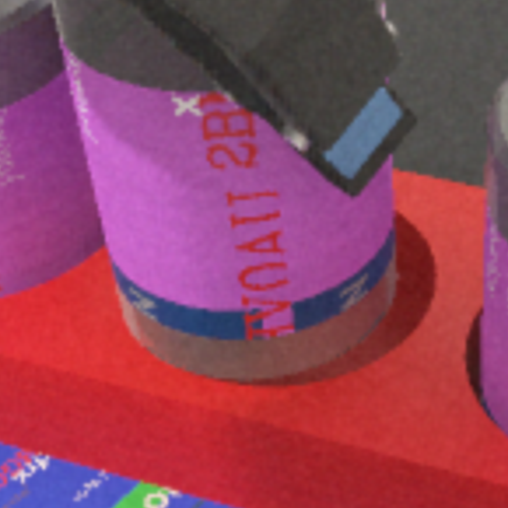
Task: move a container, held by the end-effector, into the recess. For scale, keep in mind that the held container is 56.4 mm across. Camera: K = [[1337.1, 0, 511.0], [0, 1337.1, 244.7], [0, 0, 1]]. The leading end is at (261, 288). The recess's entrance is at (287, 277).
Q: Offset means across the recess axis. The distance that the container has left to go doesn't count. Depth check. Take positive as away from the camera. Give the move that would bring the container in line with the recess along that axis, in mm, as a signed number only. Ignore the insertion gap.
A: +3.2
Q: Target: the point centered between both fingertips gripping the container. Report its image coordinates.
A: (256, 73)
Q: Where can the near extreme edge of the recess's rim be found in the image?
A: (300, 385)
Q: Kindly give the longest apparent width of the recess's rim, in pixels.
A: 304 px
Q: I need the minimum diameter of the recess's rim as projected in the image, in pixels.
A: 199 px
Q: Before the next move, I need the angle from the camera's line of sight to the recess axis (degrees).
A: 48°
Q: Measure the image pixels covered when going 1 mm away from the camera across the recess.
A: 3.2
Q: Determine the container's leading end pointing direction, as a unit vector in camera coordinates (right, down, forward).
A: [-0.02, 0.76, 0.65]
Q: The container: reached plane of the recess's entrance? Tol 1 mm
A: Yes
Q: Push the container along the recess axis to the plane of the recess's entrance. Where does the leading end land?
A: (261, 290)
